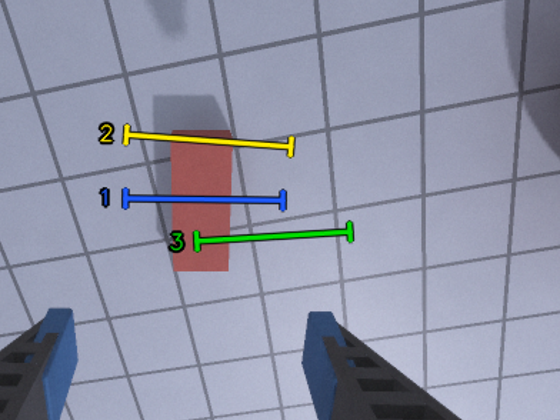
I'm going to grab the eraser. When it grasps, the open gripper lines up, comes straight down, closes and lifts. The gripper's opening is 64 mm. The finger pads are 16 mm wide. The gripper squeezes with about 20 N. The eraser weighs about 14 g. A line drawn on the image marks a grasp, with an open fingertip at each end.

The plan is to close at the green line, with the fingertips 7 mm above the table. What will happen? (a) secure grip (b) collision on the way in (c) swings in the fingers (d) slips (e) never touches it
b
